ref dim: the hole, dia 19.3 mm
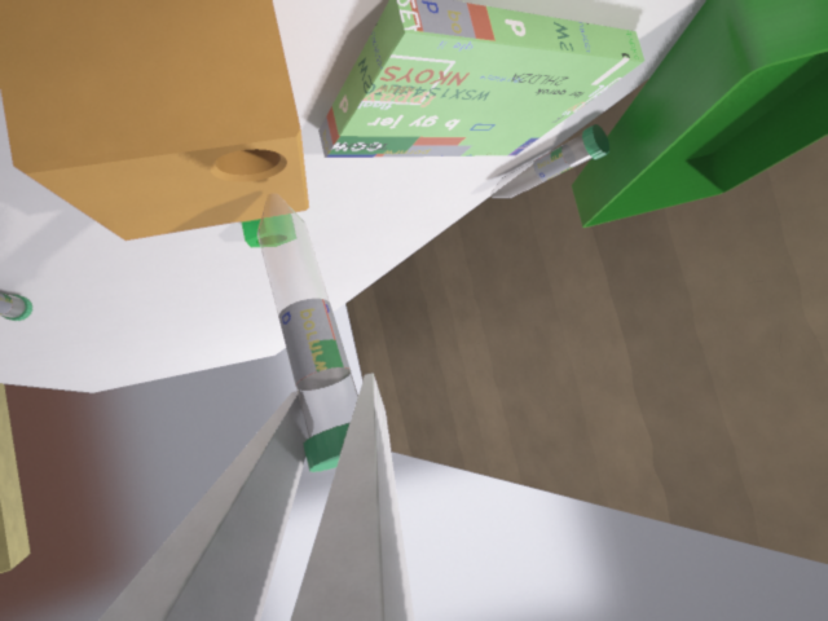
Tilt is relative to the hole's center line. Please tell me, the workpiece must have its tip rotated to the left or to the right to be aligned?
To the right.
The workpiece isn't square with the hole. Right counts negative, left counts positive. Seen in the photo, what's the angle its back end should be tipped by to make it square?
3°
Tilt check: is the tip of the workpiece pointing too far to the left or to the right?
left
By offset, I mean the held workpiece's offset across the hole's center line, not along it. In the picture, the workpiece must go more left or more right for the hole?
More left
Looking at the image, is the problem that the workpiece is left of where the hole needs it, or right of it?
It's right of it.
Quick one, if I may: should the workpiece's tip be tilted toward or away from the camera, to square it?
Toward
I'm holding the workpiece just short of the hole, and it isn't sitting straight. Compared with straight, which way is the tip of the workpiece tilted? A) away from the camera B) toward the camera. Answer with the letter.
A
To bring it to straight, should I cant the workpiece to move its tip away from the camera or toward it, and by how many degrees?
Tip toward the camera, 18°
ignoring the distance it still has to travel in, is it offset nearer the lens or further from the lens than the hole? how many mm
further from the lens, 16.0 mm
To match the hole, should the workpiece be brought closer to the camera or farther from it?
Closer
